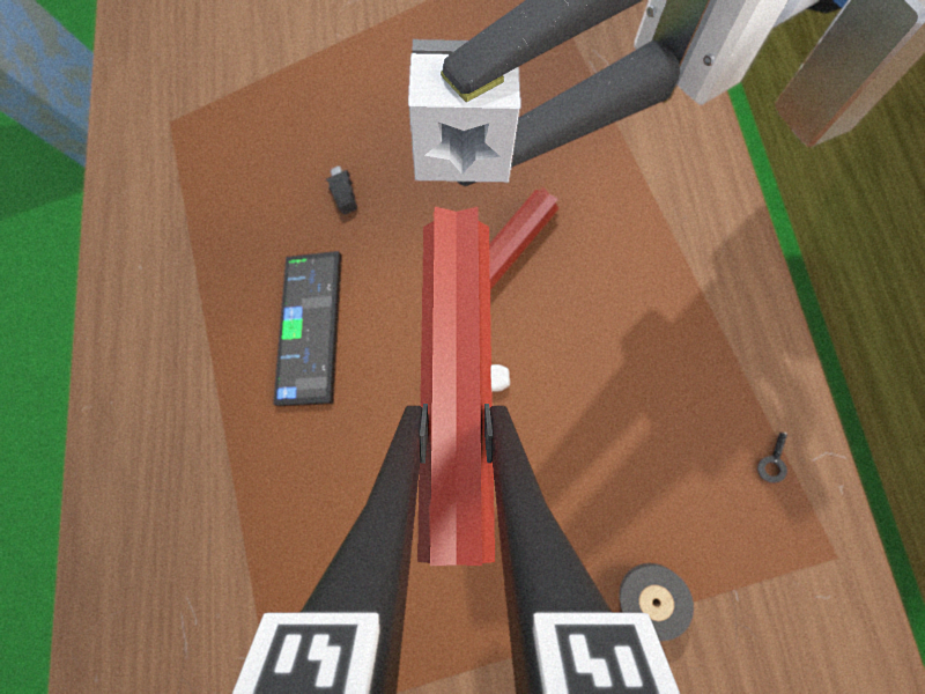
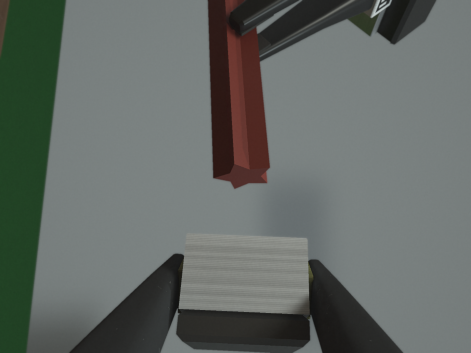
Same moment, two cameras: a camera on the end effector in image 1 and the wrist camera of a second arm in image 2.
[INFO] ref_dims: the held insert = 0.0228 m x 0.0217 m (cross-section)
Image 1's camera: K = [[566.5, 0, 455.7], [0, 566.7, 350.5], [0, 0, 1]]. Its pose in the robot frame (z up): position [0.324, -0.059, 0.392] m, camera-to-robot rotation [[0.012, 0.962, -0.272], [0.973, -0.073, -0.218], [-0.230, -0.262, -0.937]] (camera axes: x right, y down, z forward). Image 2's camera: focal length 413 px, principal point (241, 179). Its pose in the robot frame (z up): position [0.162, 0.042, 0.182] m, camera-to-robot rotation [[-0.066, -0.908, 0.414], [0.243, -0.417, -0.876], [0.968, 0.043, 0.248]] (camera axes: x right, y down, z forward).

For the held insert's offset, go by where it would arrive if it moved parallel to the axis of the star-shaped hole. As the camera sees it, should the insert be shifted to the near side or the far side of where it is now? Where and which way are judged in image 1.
the near side
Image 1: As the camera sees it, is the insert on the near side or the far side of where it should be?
the far side
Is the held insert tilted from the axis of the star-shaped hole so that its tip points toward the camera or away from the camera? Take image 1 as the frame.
toward
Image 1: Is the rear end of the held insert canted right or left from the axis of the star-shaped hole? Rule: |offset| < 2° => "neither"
neither
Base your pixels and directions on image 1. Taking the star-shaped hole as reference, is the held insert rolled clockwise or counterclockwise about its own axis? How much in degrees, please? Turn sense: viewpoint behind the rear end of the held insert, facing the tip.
counterclockwise, 0.7°
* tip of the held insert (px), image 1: (456, 221)
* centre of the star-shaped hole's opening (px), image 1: (463, 147)
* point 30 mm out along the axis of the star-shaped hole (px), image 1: (462, 217)
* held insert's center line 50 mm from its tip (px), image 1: (456, 363)
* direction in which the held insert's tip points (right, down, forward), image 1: [0.00, -0.96, 0.28]
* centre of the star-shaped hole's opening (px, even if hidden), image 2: (246, 251)
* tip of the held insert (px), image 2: (243, 176)
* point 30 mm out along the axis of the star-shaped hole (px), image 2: (249, 175)
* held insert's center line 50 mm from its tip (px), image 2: (237, 74)
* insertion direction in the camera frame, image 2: [-0.04, 0.90, -0.44]
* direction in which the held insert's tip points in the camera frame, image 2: [0.06, 0.90, -0.42]
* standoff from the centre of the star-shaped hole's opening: 30.2 mm
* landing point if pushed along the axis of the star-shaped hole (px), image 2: (240, 252)
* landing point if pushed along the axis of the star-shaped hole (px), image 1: (457, 151)
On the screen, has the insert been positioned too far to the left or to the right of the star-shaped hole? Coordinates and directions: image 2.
It has been positioned too far to the left.
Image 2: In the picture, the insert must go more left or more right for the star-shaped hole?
More right
